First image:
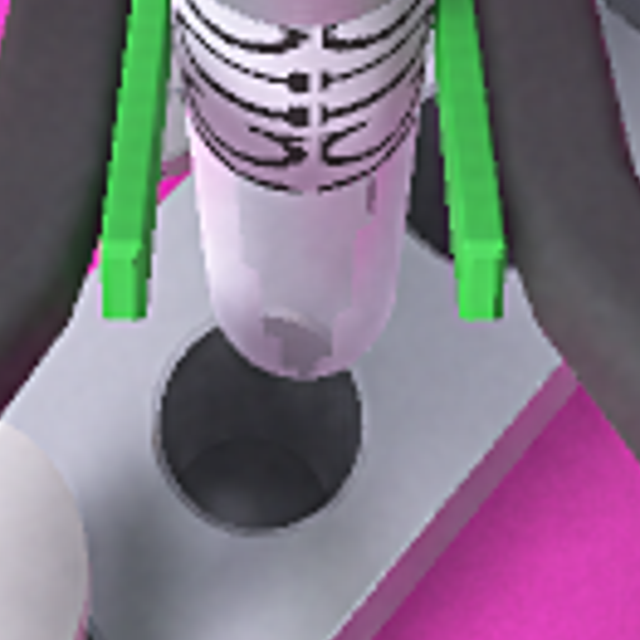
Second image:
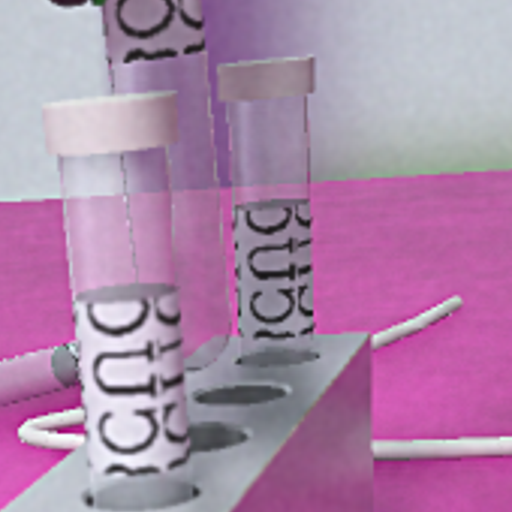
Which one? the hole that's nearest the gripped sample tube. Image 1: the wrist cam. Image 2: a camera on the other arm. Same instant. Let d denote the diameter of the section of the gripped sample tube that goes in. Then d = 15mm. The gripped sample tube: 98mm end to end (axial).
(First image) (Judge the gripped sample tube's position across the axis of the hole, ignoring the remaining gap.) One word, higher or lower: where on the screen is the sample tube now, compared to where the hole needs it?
higher
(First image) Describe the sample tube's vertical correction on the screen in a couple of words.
Move it down
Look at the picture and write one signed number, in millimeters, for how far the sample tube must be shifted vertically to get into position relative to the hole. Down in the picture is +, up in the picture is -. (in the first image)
+7 mm
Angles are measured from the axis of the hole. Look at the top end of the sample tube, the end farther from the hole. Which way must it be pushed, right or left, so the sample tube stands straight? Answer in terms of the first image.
Right
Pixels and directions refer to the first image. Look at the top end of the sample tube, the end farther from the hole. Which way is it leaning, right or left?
Left
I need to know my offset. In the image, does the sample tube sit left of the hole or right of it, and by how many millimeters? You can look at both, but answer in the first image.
Right of it, 3 mm
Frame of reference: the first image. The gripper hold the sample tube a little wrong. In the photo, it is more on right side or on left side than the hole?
Right side
